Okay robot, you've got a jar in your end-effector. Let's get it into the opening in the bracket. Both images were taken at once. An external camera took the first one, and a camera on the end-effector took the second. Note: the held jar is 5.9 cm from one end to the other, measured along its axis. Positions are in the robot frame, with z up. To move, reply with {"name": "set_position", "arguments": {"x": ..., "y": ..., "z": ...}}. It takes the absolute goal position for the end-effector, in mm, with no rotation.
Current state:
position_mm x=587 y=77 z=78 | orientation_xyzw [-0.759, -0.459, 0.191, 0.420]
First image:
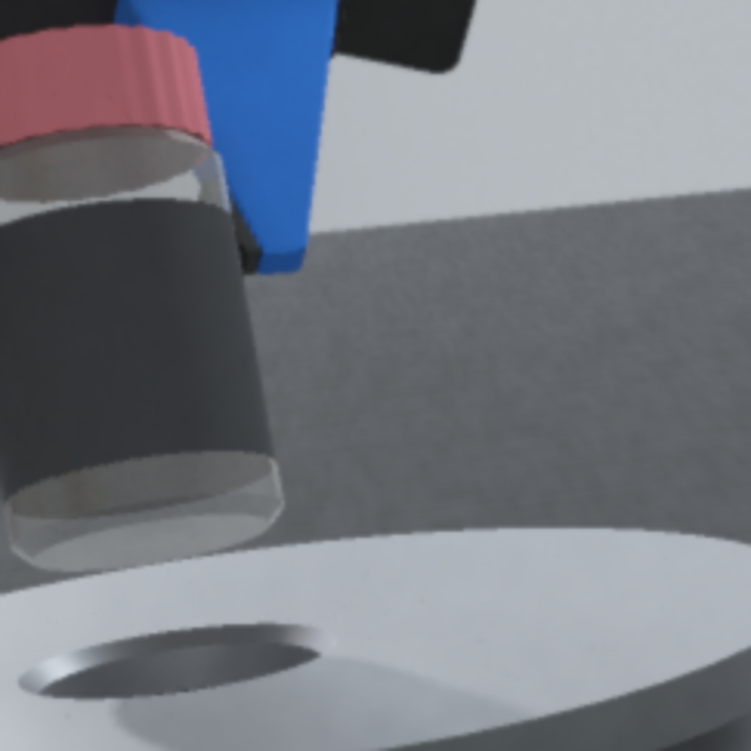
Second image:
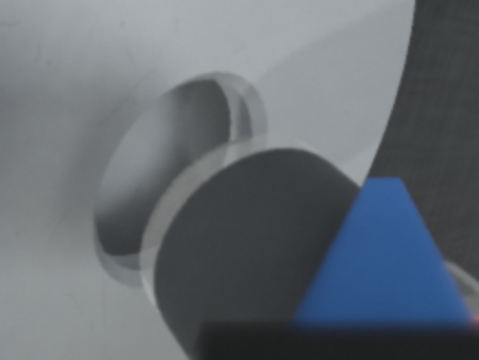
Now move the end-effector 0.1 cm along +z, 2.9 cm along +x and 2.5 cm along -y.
{"name": "set_position", "arguments": {"x": 616, "y": 52, "z": 79}}
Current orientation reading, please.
[-0.759, -0.459, 0.191, 0.420]
